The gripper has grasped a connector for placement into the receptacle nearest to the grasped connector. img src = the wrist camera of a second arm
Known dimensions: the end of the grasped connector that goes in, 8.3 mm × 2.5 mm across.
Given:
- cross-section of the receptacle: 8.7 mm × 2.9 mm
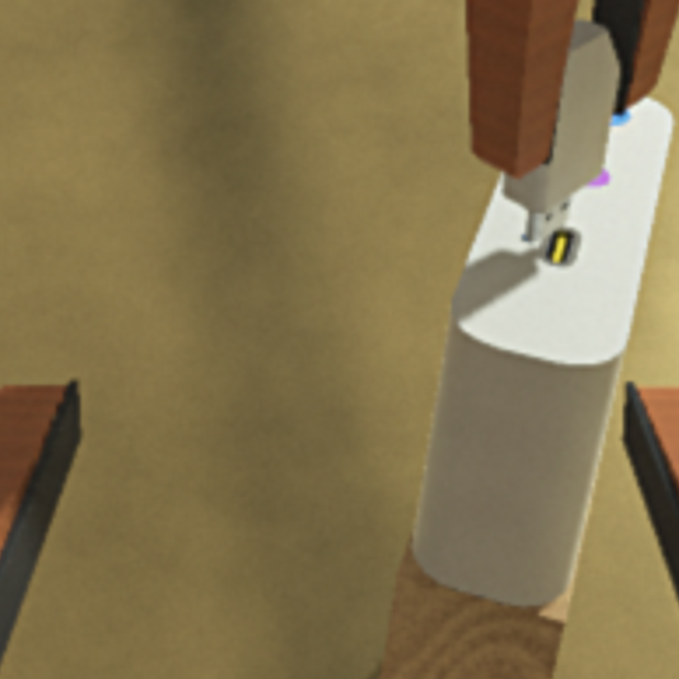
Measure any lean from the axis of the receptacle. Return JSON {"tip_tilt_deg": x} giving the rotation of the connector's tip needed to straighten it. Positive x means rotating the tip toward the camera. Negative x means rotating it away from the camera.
{"tip_tilt_deg": 5}

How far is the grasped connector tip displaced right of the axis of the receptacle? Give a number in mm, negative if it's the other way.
-2

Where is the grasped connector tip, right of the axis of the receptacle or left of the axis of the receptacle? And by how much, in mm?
left, 2 mm

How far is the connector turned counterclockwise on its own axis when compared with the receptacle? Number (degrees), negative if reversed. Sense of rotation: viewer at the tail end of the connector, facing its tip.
-26

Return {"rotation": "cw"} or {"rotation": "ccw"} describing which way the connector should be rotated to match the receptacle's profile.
{"rotation": "ccw"}

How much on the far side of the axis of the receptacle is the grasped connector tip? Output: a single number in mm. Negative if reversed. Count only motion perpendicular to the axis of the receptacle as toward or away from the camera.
-2

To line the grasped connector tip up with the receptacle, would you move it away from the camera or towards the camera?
away
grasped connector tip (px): (546, 228)
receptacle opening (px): (559, 245)
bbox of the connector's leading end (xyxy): [523, 214, 568, 242]
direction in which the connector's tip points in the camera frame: [-0.05, 0.85, 0.53]
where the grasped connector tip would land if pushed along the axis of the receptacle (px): (542, 250)
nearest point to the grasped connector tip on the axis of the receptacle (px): (564, 223)
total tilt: 5°
